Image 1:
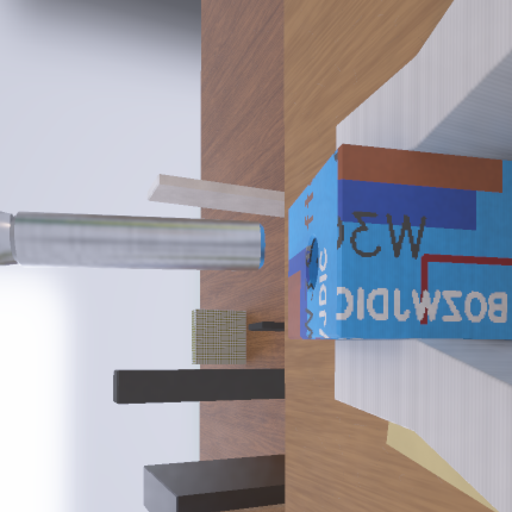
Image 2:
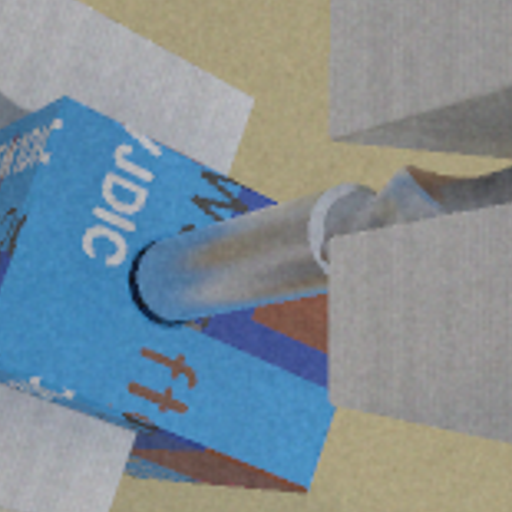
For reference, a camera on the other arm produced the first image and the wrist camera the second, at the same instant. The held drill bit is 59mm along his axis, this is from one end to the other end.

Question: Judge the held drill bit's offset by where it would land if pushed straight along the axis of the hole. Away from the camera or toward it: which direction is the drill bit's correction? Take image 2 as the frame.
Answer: Away from the camera.

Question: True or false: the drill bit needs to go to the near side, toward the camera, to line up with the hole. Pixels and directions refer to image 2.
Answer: False

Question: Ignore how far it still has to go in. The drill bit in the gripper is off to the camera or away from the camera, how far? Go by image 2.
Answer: To the camera, 3 mm.
